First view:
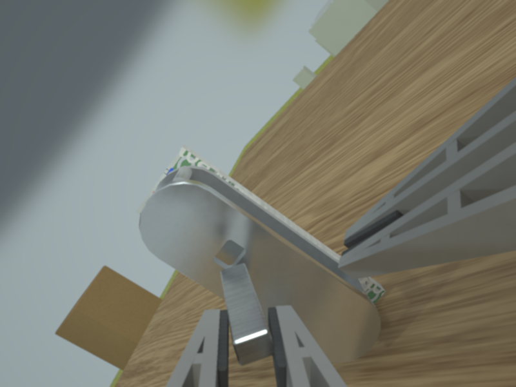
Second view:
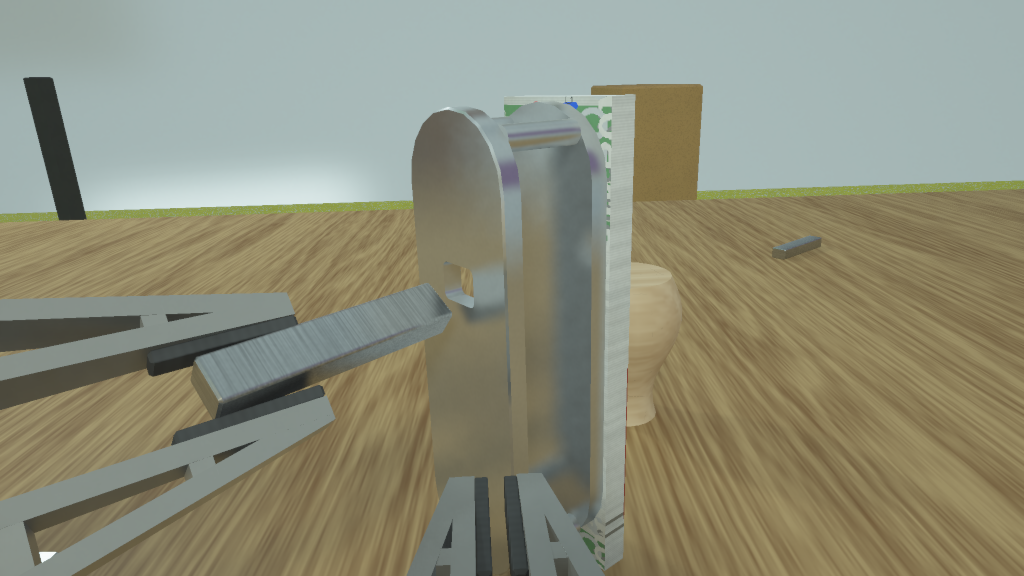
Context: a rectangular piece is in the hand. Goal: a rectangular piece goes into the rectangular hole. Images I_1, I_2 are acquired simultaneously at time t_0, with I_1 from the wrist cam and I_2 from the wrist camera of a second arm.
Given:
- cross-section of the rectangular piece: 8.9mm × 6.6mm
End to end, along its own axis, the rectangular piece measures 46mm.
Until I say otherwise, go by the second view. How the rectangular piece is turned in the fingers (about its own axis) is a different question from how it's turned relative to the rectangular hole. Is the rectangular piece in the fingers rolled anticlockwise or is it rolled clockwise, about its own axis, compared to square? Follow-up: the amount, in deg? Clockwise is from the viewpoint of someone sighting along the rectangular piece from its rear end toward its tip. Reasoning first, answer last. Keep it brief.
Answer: Across its tip, its midline runs from (424, 292) to (447, 322)
Square in the fingers, that would run from (426, 290) to (445, 324)
So it's rolled about 15° anticlockwise
Answer: anticlockwise, 15°
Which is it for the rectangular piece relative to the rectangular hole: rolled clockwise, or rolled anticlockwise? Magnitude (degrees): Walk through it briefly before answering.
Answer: Across its tip, its midline runs from (424, 292) to (447, 322)
Matched to the rectangular hole, that would run from (422, 303) to (449, 311)
So it's rolled about 37° clockwise
Answer: clockwise, 37°
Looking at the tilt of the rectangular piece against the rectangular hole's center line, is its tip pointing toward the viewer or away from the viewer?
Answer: away
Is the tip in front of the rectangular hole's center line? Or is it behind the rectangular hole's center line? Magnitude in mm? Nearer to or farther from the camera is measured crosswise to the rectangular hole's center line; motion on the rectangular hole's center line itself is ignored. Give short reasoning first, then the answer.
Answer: The second view: tip at (435, 307), rectangular hole at (458, 284)
The first view: tip at (234, 275), rectangular hole at (229, 255)
Let g be the gap along the axis, d the offset away from the second view's camera, and s the offset downward in the second view
s ≈ 3.2 mm
In the second view it looks 5.5 mm out along the axis: 0.85 g + 0.53 d - 0.01 s = 5.5
In the first view it looks 6.6 mm out along the axis: 0.43 g + 0.88 d + 0.22 s = 6.6
Solving: g = 3.4 mm, d = 5.1 mm
Answer: behind, 5.1 mm
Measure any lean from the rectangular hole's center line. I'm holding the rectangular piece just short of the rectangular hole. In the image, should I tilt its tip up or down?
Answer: Down
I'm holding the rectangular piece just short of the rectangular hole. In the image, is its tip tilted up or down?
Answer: Up
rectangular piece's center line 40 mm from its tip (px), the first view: (251, 335)
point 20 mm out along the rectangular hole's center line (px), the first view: (229, 284)
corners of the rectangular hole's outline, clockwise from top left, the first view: (229, 238), (247, 250), (230, 272), (211, 260)
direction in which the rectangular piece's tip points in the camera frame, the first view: [-0.16, -0.16, 0.97]
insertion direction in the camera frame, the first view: [-0.06, -0.28, 0.96]
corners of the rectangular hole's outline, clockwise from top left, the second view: (442, 260), (472, 270), (474, 309), (445, 297)
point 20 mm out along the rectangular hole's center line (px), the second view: (365, 308)
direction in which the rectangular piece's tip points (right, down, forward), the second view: [0.67, -0.25, 0.70]
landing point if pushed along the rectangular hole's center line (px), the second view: (449, 303)
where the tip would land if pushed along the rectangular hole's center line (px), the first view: (234, 270)
